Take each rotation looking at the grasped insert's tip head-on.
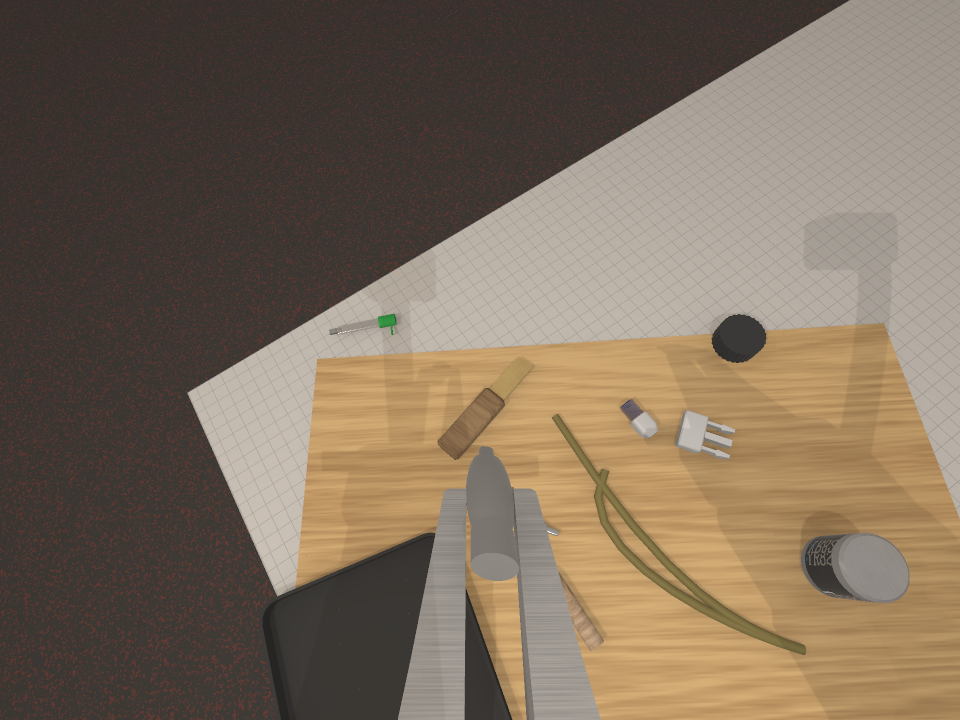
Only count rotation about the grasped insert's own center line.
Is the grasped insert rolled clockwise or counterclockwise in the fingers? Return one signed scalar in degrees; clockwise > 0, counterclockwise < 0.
-10
